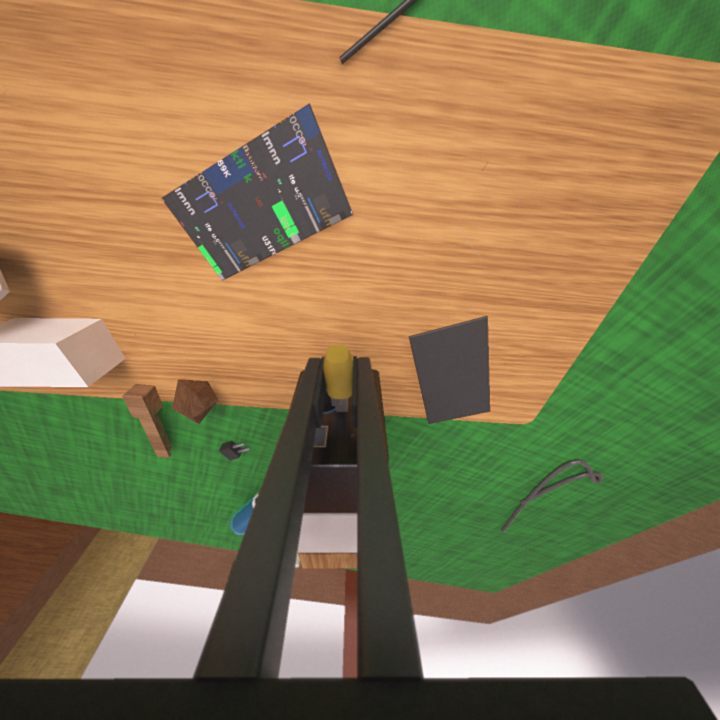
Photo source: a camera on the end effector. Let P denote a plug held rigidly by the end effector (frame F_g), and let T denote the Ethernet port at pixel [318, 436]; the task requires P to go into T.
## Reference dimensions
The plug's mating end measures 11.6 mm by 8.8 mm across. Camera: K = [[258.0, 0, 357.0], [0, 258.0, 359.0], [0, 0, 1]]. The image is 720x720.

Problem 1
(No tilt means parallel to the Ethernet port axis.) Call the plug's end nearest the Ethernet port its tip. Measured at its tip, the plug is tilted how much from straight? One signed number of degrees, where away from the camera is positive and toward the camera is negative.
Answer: +15°
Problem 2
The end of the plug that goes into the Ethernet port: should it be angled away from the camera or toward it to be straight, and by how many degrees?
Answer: Toward the camera, 15°
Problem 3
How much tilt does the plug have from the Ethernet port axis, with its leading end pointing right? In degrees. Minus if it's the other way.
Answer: 2
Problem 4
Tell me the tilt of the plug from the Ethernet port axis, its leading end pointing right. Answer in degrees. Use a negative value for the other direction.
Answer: 2
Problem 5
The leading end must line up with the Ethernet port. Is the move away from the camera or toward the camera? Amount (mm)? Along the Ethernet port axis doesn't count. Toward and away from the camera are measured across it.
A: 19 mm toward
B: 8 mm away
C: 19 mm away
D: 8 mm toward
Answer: A
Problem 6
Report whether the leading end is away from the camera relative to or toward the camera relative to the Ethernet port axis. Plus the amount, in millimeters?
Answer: Away, 19 mm
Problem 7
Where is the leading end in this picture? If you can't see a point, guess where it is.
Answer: [342, 402]
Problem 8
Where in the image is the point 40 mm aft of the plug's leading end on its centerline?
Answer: [337, 355]
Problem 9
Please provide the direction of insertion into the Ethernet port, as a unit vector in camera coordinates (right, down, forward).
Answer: [0.01, 0.82, 0.57]
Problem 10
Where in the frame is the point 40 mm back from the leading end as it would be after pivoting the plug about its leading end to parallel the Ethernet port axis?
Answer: [339, 340]
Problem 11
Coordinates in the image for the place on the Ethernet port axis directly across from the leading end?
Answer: [318, 432]
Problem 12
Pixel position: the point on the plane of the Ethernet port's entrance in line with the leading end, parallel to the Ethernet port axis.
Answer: [342, 405]
